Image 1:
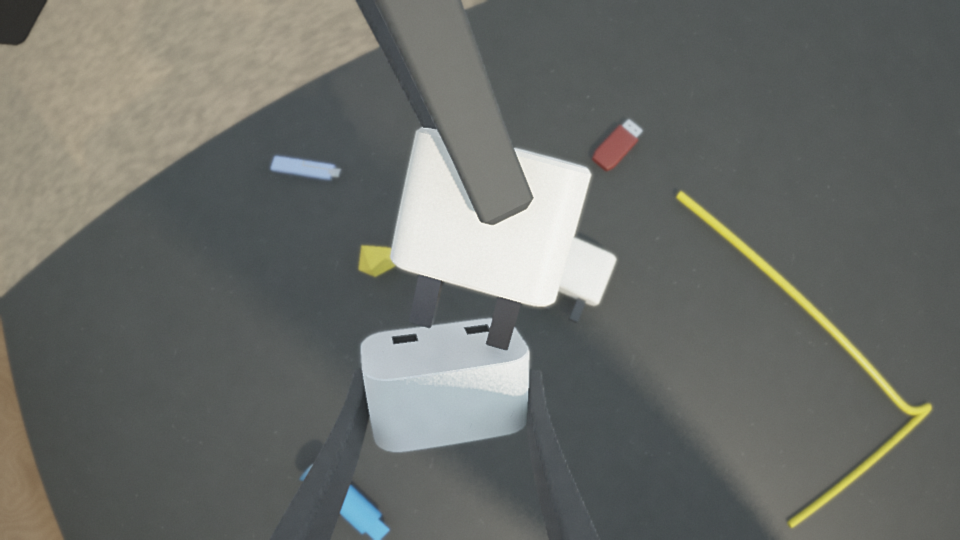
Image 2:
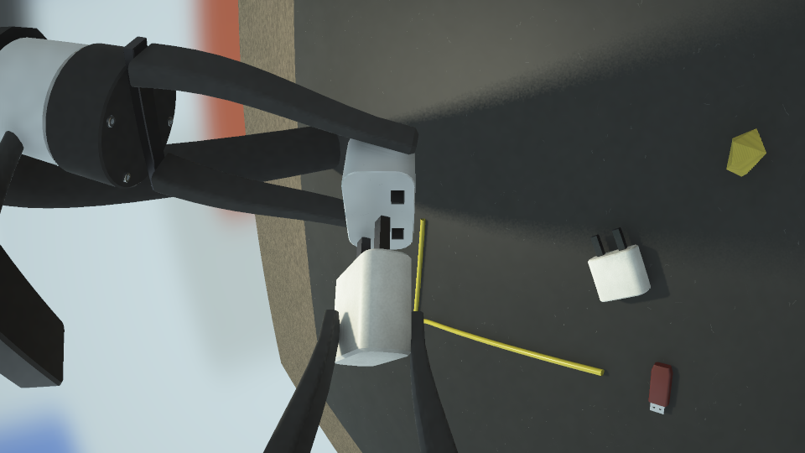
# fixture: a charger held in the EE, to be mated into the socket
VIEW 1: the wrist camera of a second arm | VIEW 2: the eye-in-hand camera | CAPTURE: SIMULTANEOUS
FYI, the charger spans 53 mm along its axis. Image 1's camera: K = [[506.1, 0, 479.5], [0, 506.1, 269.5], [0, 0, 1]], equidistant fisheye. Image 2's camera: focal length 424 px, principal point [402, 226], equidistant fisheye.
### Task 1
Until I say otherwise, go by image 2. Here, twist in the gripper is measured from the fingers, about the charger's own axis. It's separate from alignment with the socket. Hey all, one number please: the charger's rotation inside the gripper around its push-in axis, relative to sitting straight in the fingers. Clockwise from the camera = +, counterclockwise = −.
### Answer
23°
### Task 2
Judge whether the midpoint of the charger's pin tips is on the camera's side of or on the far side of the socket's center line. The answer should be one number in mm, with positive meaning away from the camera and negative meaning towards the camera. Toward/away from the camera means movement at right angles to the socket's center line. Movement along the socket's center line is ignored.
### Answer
4
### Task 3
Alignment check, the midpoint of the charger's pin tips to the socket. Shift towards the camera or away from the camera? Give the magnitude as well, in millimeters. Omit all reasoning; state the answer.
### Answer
Towards, 4 mm
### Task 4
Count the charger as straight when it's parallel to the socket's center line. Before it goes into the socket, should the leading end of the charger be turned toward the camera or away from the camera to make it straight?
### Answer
away
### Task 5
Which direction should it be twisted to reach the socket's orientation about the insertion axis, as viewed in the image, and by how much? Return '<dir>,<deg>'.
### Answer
counterclockwise,23
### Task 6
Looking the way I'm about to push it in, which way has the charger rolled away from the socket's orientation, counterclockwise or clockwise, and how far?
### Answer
Clockwise, 23°.
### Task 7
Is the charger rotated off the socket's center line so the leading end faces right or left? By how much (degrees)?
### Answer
Left, 1 deg
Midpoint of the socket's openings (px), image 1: [441, 334]
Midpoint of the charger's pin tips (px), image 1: [458, 334]
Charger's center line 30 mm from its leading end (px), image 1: [484, 231]
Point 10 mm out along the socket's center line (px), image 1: [439, 303]
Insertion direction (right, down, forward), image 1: [0.03, 0.94, 0.35]
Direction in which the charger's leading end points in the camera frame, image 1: [-0.23, 0.93, 0.28]
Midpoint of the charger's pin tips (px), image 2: [372, 229]
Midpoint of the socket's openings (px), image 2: [397, 216]
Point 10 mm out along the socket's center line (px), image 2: [397, 235]
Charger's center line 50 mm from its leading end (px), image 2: [368, 353]
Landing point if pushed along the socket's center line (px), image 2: [373, 221]
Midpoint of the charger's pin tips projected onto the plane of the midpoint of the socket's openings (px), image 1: [459, 348]
